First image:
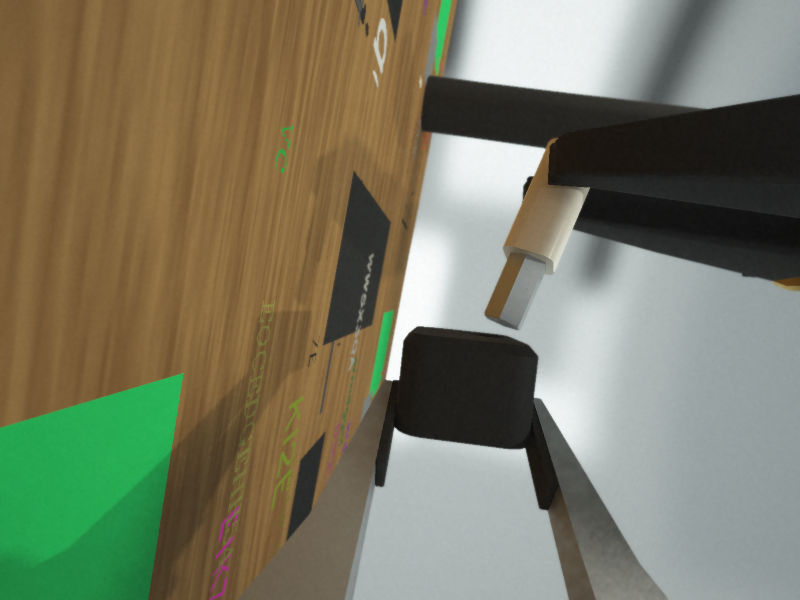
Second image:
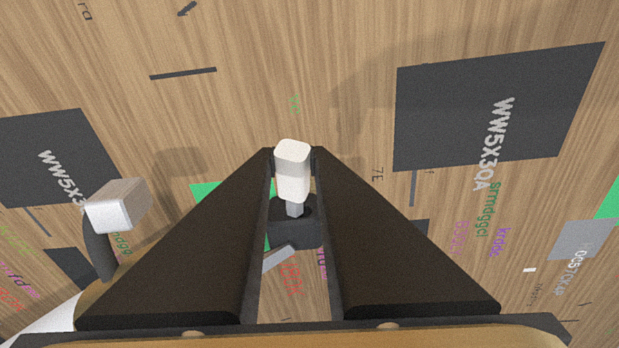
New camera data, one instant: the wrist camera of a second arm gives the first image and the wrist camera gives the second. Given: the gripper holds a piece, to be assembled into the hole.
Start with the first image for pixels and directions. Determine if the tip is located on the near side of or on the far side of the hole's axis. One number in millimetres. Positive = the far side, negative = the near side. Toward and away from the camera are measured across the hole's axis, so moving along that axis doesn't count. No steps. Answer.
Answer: -4
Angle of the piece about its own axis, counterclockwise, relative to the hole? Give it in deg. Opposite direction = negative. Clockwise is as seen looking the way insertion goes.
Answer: -21
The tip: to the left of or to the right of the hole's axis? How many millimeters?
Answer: right, 4 mm
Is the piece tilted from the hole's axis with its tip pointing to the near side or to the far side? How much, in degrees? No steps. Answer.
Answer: near side, 9°
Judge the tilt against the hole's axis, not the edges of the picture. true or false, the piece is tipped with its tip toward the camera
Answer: true
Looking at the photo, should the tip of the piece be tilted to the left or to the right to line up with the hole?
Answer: To the right.
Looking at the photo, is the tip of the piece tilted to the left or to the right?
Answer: To the left.
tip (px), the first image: (501, 322)
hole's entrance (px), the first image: (483, 334)
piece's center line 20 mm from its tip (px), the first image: (531, 253)
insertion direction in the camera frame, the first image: [-0.10, 0.99, 0.02]
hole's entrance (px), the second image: (302, 211)
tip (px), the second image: (294, 210)
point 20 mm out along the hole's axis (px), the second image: (298, 183)
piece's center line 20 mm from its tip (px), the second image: (293, 188)
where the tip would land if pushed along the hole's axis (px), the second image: (295, 215)
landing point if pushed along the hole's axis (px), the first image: (500, 337)
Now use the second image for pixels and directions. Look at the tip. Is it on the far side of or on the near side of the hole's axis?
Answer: near side
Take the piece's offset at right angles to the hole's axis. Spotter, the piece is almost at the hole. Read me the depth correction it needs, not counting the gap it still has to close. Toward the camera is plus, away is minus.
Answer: -3 mm
